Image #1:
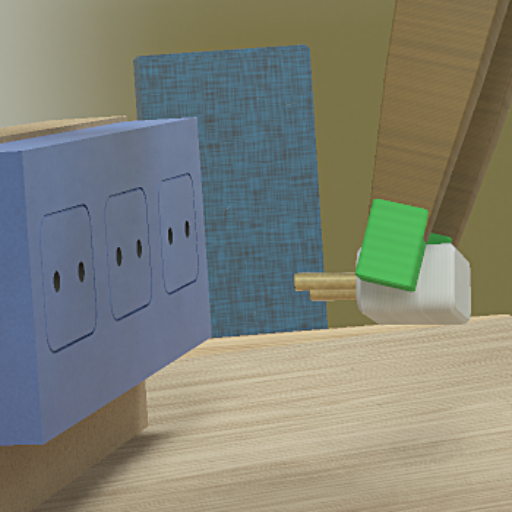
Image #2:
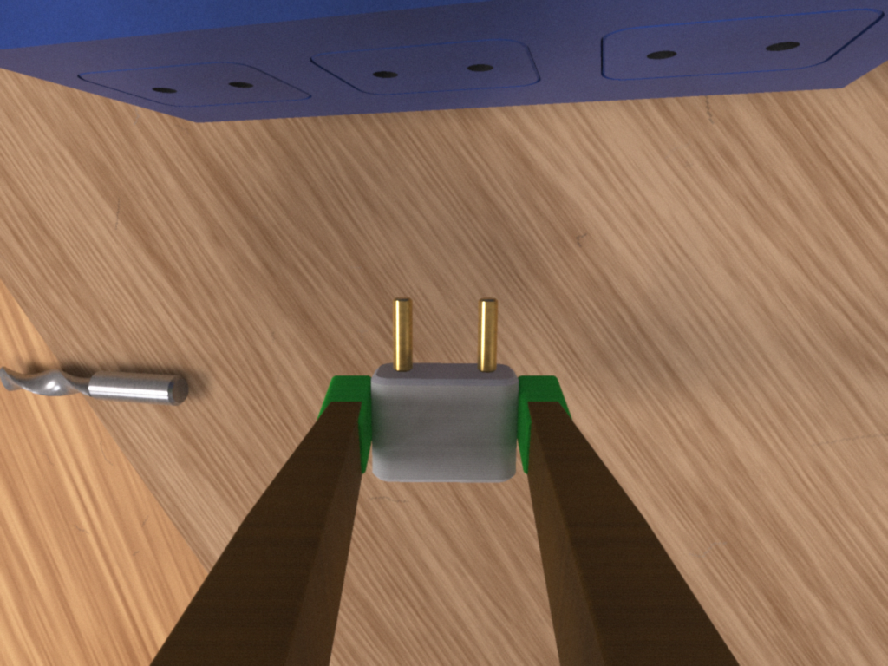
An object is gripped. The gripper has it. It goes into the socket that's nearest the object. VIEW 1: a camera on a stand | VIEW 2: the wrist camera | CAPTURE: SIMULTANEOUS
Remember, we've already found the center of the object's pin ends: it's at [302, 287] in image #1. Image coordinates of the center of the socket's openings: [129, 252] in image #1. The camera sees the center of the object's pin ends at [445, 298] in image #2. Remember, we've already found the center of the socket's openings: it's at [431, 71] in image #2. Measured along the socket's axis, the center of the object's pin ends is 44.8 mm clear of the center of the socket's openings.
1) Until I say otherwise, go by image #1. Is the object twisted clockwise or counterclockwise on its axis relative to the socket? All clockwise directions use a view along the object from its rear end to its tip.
Clockwise

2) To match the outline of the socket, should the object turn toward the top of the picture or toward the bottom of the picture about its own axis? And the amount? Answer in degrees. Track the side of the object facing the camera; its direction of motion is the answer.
15 deg down

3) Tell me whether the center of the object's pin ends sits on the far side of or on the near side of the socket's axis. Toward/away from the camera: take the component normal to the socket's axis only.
Far side

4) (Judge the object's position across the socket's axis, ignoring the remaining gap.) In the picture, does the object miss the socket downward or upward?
It misses downward in the picture.

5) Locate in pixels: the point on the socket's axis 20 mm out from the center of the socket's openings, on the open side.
[204, 249]

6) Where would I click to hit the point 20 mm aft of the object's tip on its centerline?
[381, 285]

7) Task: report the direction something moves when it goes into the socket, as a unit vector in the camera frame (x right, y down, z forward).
[-0.96, 0.05, 0.29]

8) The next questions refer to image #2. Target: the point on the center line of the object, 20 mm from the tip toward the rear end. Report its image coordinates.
[444, 385]

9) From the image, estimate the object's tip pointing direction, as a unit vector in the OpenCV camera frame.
[0.01, -0.98, -0.18]

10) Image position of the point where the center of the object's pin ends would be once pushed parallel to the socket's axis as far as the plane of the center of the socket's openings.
[446, 84]

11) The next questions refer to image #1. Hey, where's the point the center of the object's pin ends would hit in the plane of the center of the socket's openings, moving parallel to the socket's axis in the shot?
[132, 292]

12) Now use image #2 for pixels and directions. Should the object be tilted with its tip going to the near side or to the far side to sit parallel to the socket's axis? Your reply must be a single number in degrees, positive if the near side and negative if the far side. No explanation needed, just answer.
-1
